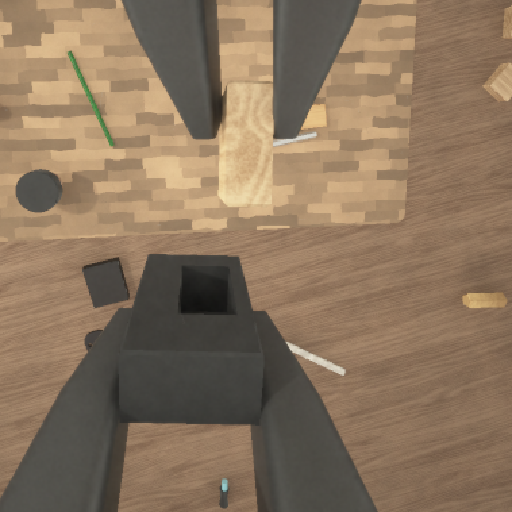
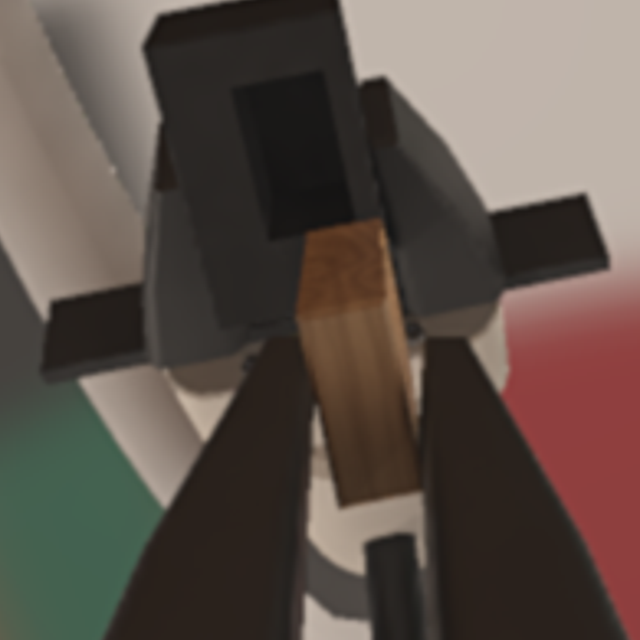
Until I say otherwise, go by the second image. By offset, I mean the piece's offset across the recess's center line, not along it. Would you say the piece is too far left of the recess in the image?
No

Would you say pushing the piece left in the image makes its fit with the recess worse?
No

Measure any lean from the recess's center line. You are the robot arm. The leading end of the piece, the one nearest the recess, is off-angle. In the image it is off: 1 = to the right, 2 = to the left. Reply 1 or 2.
1

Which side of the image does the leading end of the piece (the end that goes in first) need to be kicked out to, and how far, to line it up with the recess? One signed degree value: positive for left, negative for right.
2°

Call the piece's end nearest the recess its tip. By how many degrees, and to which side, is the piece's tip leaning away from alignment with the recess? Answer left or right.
2 degrees, right

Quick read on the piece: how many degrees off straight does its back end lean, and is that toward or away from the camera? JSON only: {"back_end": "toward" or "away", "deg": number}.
{"back_end": "toward", "deg": 11}

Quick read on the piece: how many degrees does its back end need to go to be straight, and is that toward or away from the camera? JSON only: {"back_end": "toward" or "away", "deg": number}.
{"back_end": "away", "deg": 11}

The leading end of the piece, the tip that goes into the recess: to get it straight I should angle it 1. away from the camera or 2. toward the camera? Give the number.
2

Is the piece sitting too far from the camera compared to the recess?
Yes

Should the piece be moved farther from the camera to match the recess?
No

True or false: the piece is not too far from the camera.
False

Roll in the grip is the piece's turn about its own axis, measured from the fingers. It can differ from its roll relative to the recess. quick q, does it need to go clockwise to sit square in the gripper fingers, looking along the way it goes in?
yes

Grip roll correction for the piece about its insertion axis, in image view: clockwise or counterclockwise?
clockwise

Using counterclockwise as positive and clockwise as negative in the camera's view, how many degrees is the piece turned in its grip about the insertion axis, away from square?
+11°
